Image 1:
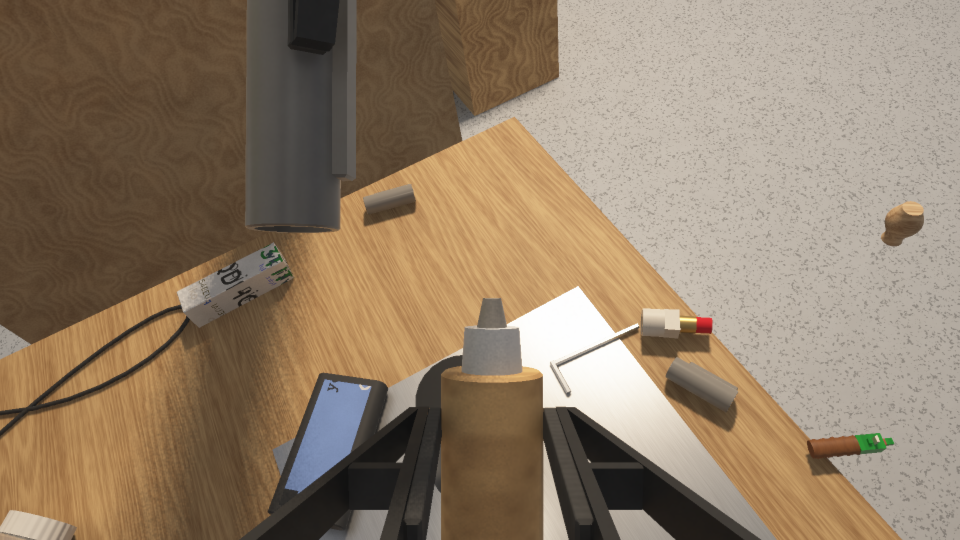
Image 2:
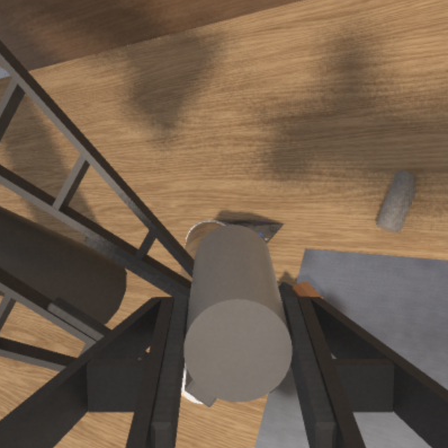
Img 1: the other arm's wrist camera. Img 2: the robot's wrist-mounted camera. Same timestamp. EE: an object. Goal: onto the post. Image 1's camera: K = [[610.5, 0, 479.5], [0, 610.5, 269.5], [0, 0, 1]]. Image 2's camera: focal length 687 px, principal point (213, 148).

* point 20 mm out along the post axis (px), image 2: (198, 446)
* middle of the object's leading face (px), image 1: (293, 229)
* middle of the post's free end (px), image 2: (201, 394)
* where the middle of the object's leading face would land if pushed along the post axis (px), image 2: (231, 245)
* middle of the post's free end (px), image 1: (492, 298)
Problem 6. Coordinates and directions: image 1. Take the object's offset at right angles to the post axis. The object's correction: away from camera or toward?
Away from the camera.
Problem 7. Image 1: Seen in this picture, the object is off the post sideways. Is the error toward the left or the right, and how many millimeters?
Toward the left, 34.2 mm
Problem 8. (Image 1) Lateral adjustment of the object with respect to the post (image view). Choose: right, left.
Right
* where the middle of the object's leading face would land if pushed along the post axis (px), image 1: (293, 299)
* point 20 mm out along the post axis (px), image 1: (491, 189)
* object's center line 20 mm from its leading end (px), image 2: (234, 297)
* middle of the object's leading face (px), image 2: (232, 261)
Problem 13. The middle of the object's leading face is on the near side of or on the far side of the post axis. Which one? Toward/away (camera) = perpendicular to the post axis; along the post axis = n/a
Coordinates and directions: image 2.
near side
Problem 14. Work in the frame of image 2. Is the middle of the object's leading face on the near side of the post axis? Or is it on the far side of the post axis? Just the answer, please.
near side
